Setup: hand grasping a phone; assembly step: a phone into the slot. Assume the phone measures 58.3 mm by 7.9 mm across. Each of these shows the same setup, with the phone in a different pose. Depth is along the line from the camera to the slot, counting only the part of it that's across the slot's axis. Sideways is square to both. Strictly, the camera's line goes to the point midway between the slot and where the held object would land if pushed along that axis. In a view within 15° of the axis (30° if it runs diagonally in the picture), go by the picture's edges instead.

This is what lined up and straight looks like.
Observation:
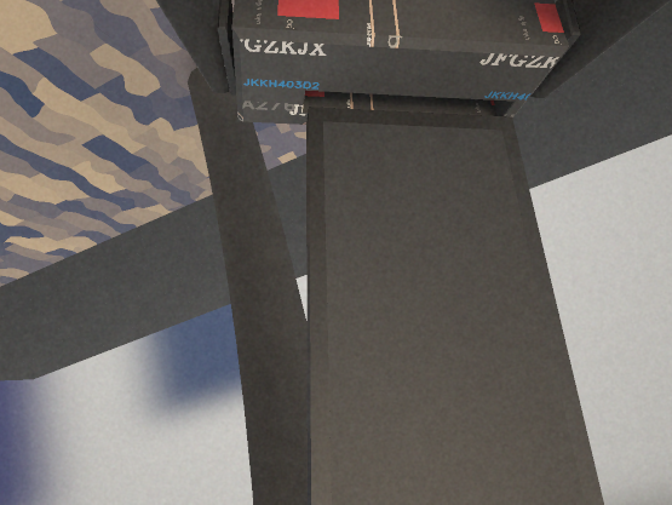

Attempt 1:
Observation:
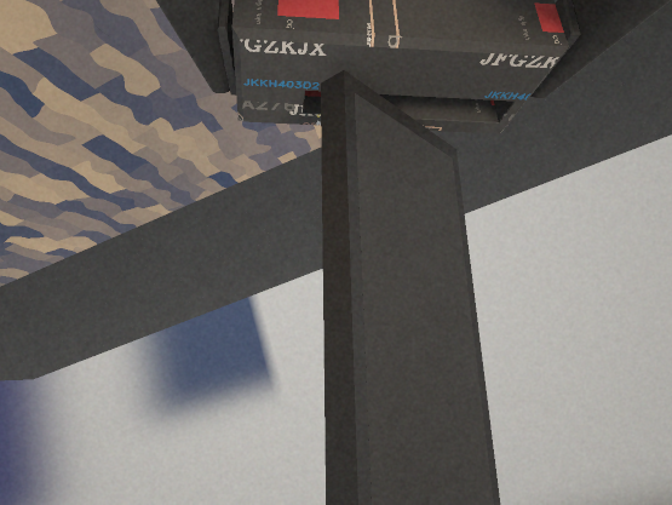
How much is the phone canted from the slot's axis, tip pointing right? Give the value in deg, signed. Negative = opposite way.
1
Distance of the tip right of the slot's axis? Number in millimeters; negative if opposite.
-3.1
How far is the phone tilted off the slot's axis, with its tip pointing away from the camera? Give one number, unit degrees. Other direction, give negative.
-5
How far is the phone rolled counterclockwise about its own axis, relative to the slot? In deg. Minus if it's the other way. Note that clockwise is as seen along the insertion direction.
-41
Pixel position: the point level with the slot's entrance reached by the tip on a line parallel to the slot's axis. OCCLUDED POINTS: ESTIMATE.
[395, 113]
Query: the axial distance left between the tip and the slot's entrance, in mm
2.3

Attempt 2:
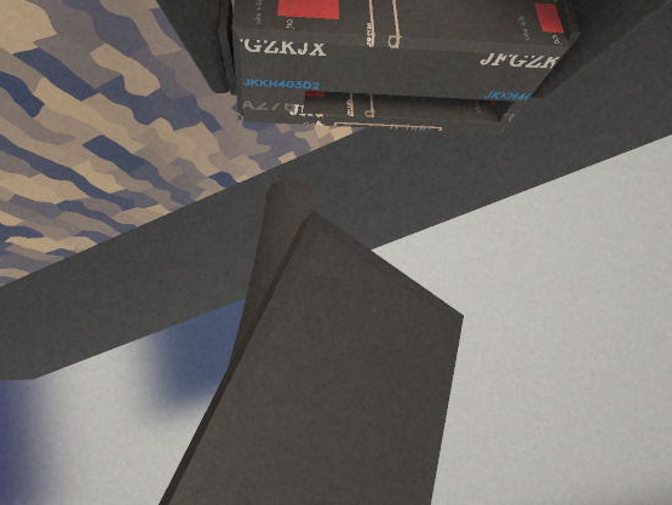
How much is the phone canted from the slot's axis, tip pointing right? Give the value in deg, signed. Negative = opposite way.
17
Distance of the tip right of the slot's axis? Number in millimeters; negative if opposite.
-11.1
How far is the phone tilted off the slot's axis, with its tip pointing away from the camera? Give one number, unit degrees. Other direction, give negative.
20
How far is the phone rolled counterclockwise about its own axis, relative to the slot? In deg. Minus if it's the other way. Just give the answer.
-22
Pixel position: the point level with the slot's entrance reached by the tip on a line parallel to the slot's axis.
[375, 159]
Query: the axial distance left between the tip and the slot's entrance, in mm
39.9

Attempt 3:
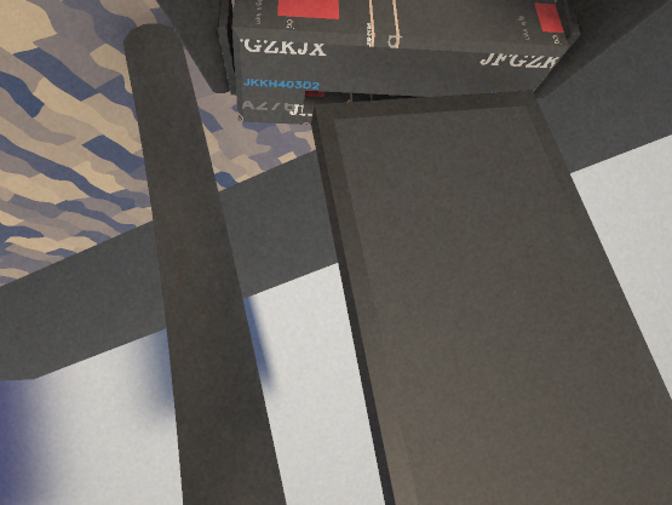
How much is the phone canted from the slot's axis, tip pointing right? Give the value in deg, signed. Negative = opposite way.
-8
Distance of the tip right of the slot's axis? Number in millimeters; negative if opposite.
4.2
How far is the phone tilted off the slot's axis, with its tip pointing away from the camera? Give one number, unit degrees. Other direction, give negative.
-3
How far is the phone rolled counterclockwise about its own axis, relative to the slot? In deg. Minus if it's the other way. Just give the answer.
-1
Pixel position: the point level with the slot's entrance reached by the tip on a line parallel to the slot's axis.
[418, 78]
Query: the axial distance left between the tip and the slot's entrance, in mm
9.4

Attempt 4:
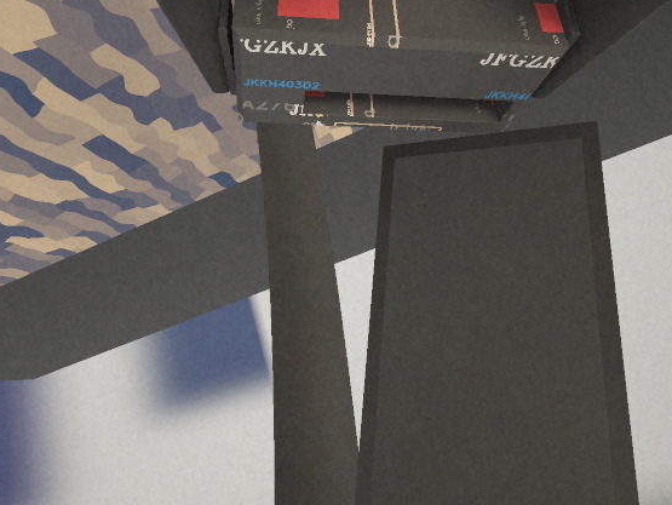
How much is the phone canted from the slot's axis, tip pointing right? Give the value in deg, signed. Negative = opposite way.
9
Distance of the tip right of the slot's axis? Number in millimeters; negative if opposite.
19.4
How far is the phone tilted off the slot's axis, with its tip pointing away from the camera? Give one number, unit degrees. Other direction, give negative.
-1
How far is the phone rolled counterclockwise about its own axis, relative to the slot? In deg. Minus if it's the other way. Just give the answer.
30
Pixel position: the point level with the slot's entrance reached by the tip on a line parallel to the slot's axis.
[478, 123]
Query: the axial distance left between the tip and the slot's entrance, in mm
6.6

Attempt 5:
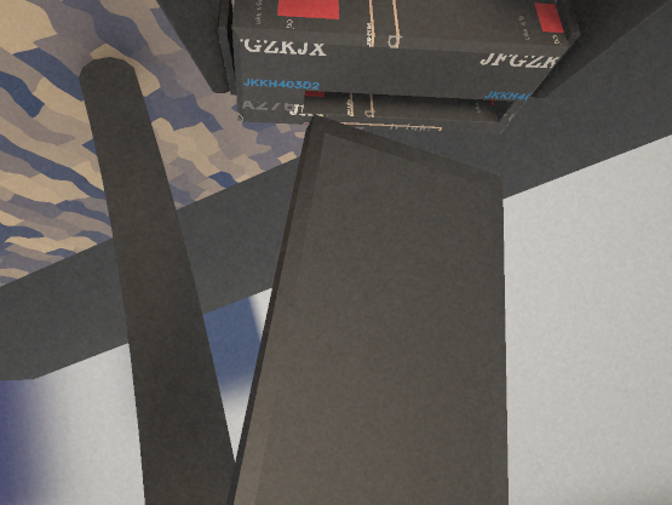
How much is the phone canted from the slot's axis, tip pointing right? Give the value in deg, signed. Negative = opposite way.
9
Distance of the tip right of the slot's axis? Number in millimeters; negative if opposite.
-1.7
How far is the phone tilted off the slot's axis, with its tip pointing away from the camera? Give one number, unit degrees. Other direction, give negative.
4
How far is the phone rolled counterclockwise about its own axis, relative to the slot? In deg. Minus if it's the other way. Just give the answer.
-12
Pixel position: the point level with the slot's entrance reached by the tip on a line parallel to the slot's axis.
[401, 114]
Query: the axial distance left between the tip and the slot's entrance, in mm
13.6

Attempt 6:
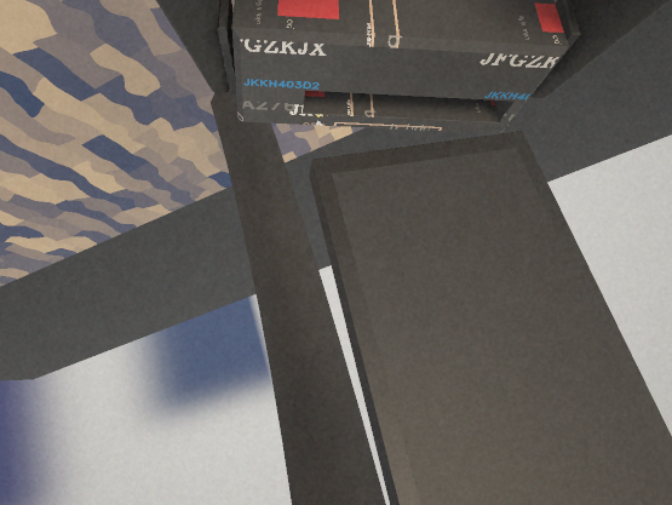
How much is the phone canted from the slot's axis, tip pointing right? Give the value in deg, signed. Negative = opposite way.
-11
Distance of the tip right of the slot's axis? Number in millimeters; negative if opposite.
1.2
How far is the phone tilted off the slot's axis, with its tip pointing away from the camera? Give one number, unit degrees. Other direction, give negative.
-4
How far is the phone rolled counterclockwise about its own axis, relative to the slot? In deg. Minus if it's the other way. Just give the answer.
0
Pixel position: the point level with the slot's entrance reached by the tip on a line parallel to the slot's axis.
[409, 98]
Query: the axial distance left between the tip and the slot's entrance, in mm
18.5

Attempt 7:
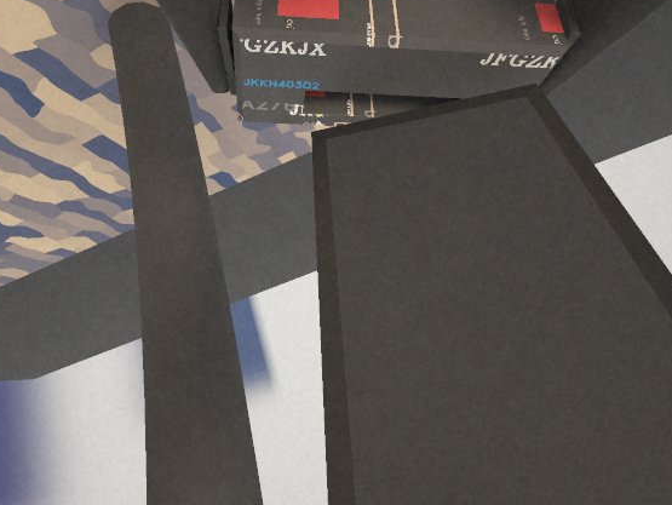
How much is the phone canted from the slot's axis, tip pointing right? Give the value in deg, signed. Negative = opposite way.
-6
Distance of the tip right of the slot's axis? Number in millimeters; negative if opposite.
3.3
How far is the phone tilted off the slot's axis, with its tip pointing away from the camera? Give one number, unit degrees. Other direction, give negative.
18
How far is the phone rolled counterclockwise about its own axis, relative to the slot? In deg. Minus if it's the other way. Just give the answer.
19
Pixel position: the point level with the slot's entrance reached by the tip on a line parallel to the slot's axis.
[415, 89]
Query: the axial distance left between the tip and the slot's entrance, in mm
10.4
